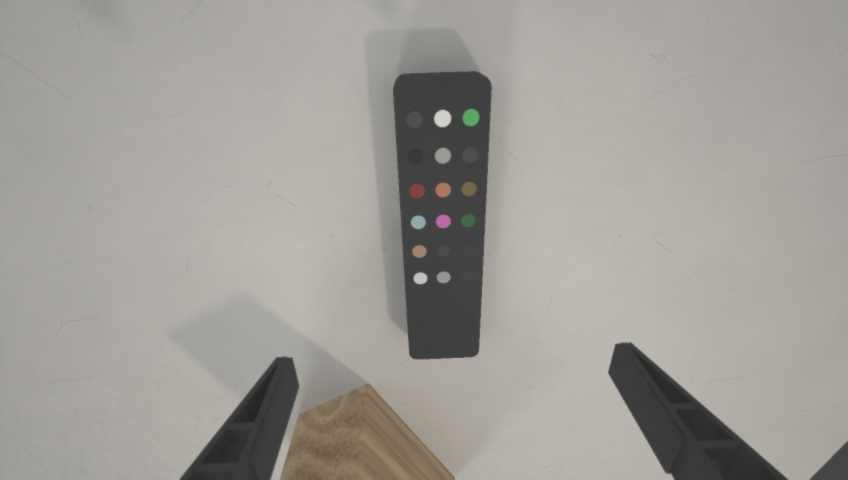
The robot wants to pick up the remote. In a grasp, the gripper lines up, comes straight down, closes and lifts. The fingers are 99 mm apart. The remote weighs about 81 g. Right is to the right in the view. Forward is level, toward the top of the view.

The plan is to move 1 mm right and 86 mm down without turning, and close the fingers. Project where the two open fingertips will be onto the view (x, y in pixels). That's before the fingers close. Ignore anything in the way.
(341, 241) and (537, 234)

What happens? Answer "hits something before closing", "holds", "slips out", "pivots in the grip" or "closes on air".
holds
